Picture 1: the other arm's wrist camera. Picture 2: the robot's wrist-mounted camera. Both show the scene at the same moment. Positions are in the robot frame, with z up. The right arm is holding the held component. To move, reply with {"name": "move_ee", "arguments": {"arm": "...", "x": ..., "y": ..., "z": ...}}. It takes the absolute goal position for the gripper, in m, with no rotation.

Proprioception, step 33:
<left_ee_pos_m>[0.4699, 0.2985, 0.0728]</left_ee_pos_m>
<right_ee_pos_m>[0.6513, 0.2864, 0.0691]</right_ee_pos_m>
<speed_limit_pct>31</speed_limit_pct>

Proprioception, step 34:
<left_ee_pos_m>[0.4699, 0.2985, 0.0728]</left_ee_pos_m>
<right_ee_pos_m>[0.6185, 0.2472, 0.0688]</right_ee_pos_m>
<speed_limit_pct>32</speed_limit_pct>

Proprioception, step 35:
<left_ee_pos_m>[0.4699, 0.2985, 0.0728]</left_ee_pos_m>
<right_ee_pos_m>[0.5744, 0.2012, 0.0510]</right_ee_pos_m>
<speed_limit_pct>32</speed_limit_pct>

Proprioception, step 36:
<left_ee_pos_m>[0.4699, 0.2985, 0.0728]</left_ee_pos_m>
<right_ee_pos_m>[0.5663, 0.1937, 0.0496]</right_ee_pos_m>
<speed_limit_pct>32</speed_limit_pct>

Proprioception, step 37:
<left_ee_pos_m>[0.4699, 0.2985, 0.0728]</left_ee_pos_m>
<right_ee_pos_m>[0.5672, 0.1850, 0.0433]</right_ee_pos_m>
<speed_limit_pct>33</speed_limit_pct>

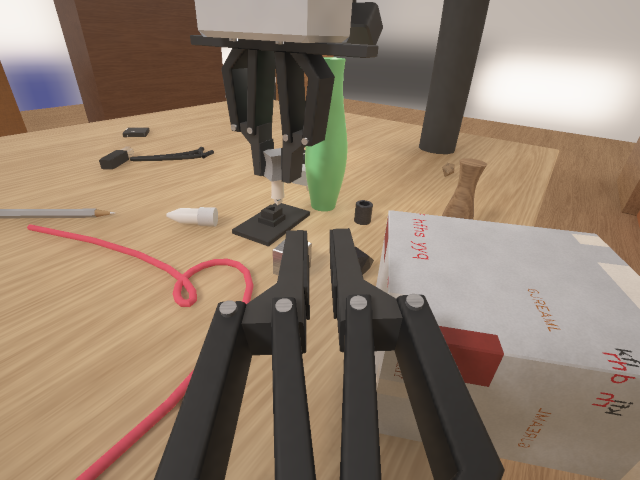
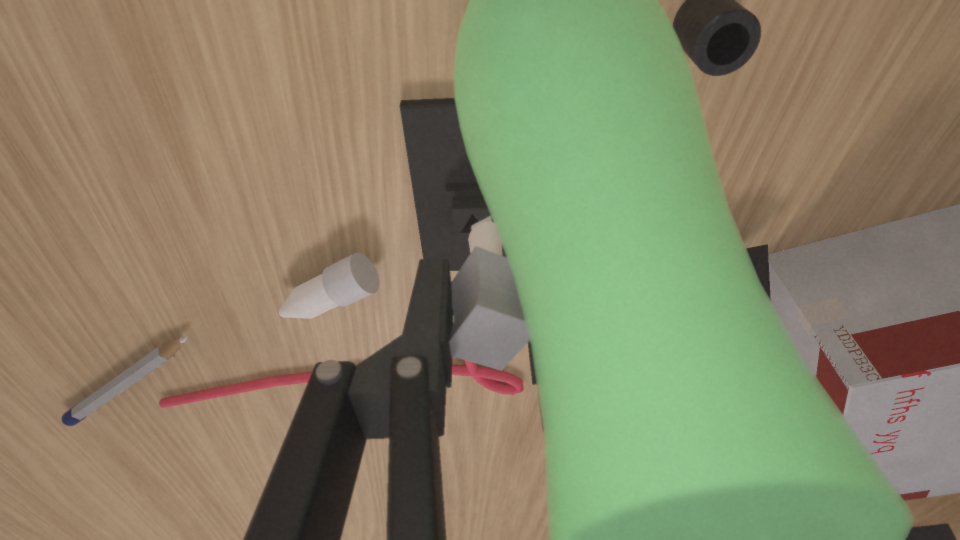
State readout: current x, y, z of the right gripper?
[0.5672, 0.1850, 0.0433]
